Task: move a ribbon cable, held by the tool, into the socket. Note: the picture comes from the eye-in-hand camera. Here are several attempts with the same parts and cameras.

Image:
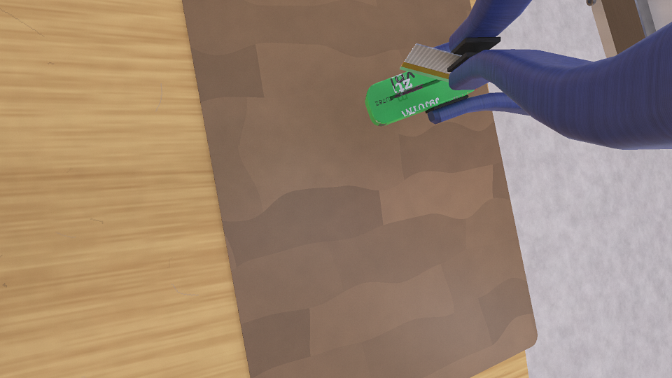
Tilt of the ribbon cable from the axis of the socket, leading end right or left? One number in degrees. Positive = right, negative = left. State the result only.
-2

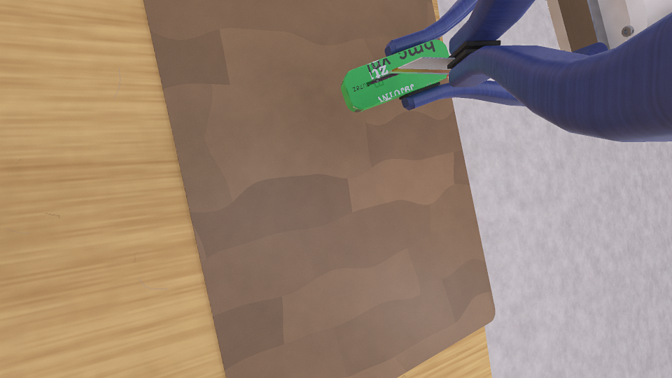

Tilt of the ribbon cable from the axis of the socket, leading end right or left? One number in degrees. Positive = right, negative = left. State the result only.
-7

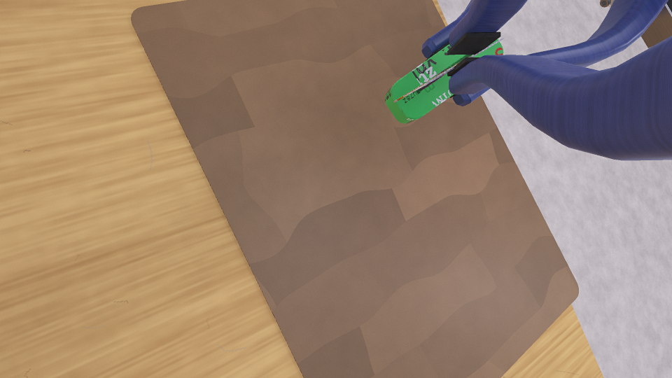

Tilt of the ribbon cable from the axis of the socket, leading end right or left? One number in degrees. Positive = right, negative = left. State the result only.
-9

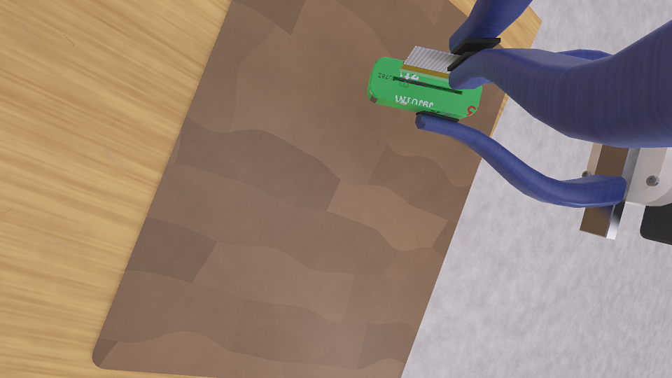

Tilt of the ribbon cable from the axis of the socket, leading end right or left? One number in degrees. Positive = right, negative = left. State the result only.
0

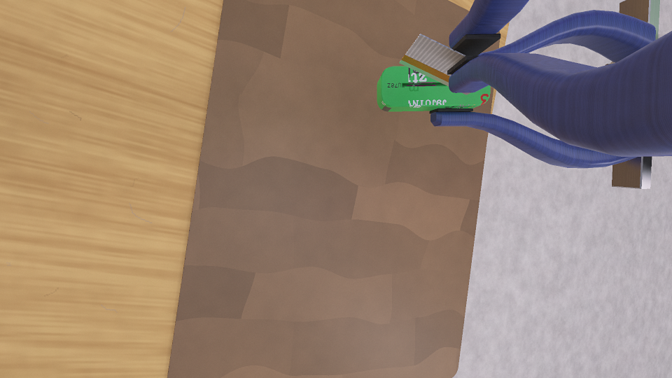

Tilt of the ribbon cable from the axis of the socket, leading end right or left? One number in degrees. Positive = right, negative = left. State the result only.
-2

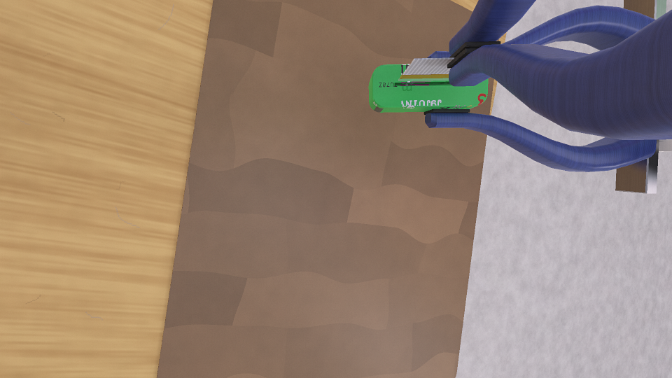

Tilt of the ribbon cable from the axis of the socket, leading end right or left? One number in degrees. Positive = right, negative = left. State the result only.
0

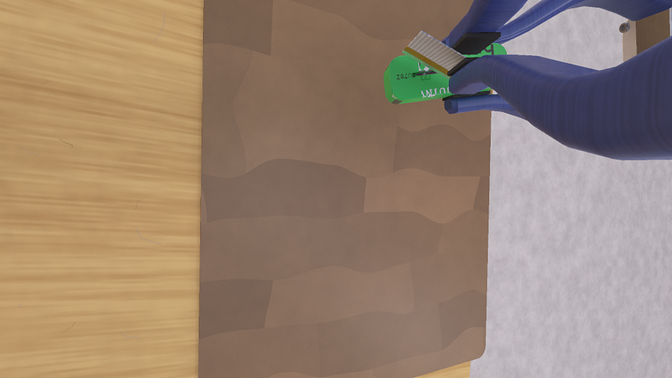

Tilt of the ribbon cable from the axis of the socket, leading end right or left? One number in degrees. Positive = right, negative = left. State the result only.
-1

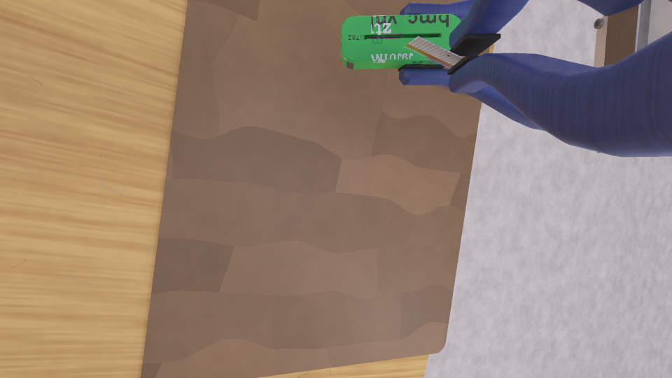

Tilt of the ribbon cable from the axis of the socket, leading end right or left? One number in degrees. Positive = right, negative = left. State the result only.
1
